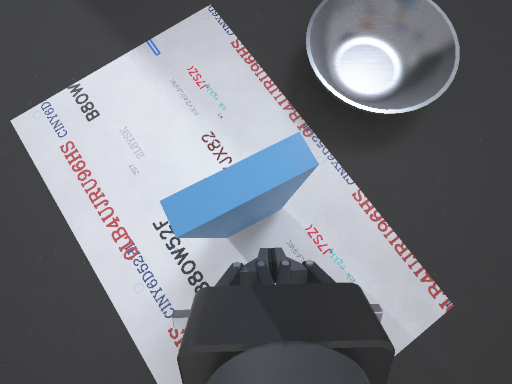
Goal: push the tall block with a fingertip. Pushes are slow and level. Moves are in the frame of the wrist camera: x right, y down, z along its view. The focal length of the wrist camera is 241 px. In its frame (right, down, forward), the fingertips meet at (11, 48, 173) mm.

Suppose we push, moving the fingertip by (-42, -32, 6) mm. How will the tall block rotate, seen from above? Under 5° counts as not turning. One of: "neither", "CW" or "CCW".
CW

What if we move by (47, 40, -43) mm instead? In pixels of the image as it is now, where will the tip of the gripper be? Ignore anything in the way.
(361, 354)

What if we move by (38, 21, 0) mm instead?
(323, 288)
